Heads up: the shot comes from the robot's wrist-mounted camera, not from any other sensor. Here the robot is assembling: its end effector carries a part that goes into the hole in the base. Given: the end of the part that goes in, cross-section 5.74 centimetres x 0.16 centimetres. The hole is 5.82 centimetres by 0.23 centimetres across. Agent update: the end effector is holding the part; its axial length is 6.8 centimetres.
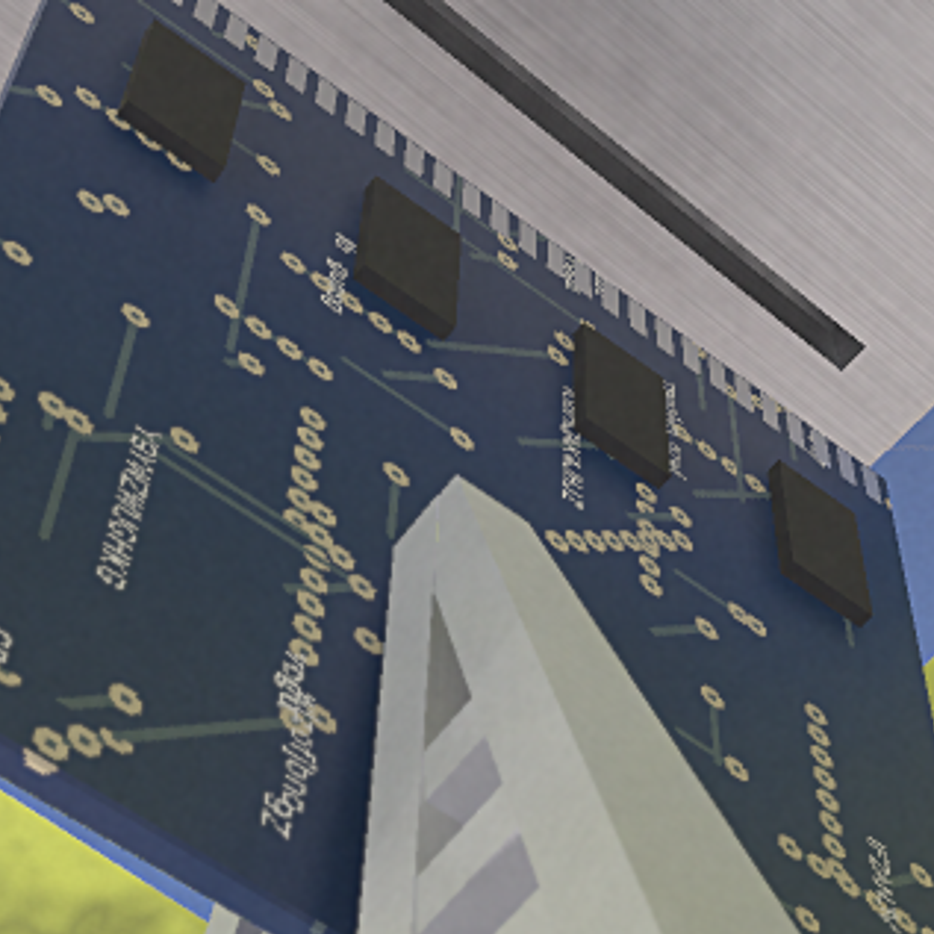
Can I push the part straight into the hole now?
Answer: Not yet. Tilt the part's tail end 2.0 deg toward the viewer, pivoting on its leading end. Roll it 2.8 deg clockwise, as seen from its tail end. Shift the part 1.4 mm to the right and 1.2 mm toward the viewer. Then slide it straight in.
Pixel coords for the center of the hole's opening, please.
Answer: [520, 88]
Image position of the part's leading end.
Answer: [501, 219]
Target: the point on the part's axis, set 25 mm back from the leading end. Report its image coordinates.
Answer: [493, 438]
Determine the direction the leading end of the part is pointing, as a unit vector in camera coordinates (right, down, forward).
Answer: [0.04, -0.58, 0.81]
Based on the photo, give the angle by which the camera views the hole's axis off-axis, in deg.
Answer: 20.3 deg
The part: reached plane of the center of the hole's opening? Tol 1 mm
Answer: no
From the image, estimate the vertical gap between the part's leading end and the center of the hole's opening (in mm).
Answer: 17.7 mm
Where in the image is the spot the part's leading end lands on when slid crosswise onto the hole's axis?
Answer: [526, 199]
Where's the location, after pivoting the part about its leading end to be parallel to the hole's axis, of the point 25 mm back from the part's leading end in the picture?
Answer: [507, 421]
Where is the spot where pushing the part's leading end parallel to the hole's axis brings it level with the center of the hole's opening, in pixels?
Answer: [498, 107]
